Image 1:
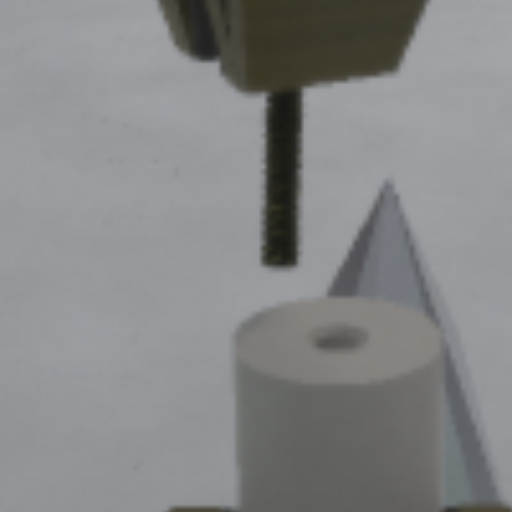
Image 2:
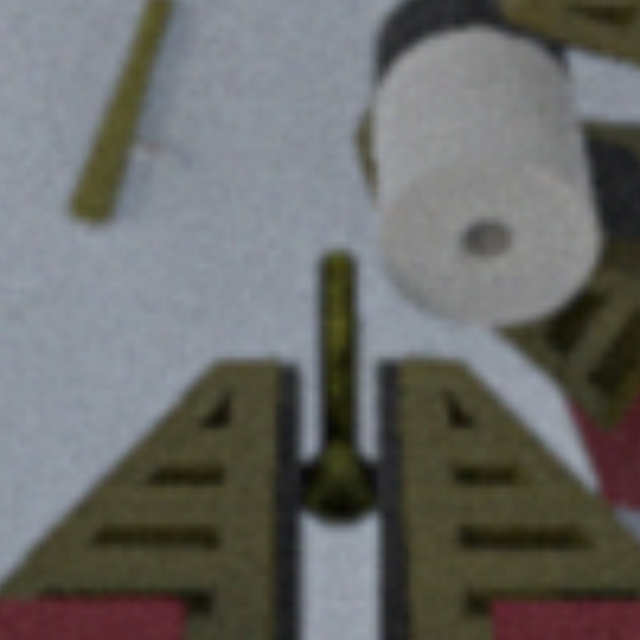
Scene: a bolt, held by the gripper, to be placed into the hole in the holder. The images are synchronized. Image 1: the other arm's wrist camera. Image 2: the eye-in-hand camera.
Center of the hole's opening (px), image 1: [337, 338]
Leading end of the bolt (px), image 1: [280, 263]
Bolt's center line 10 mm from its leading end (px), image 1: [283, 139]
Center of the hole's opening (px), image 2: [487, 244]
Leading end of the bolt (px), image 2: [337, 264]
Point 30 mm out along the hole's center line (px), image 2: [520, 574]
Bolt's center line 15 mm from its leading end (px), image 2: [339, 408]
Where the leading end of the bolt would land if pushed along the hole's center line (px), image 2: [337, 245]
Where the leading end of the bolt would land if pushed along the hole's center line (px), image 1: [280, 287]
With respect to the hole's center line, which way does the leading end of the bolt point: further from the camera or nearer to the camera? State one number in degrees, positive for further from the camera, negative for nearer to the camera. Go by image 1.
-1
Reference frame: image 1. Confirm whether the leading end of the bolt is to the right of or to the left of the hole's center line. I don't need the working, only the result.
Left
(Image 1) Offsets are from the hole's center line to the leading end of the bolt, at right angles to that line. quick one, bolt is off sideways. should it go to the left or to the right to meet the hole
to the right
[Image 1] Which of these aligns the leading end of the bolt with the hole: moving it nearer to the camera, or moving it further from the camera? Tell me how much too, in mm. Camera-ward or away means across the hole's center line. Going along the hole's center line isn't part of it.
9.7 mm nearer
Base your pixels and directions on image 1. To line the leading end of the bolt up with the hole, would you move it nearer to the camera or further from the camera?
Nearer
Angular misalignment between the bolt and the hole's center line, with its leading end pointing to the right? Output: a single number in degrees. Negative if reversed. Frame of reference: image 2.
0
